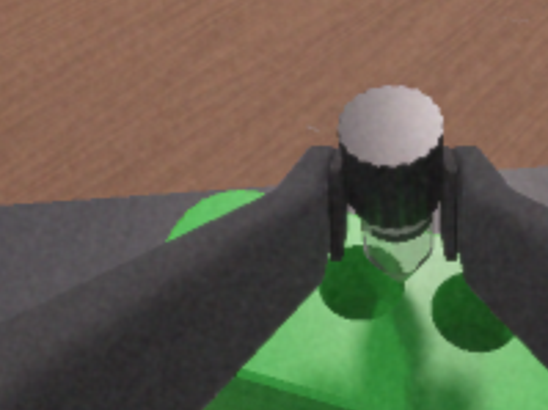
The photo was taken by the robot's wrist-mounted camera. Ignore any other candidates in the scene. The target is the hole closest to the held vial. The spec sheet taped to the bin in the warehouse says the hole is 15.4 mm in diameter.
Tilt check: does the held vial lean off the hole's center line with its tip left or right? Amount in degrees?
Right, 2.6 degrees
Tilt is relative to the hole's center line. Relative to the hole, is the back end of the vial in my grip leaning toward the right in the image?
No
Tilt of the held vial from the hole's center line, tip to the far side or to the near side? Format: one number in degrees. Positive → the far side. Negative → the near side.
3.3
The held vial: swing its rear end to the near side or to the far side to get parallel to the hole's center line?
Far side
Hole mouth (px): (361, 281)
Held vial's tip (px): (401, 274)
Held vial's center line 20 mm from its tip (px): (396, 208)
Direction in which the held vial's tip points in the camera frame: [0.04, 0.71, 0.70]
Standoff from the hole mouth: 0.0024 m
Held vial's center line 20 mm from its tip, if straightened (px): (401, 201)
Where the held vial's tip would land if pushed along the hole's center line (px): (401, 282)
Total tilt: 4.2 degrees
